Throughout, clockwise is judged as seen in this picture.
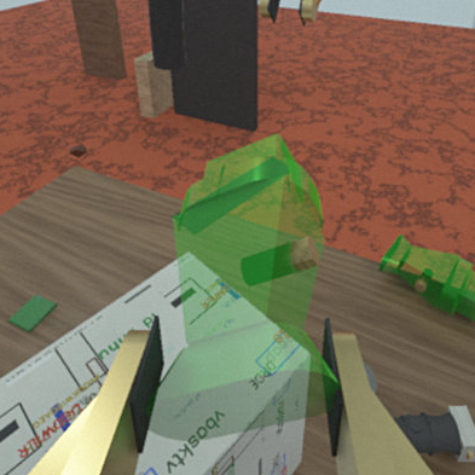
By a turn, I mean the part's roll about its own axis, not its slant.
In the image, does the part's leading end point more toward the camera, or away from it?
Away

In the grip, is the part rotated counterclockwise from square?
Yes

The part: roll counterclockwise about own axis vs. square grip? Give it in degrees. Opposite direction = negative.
27
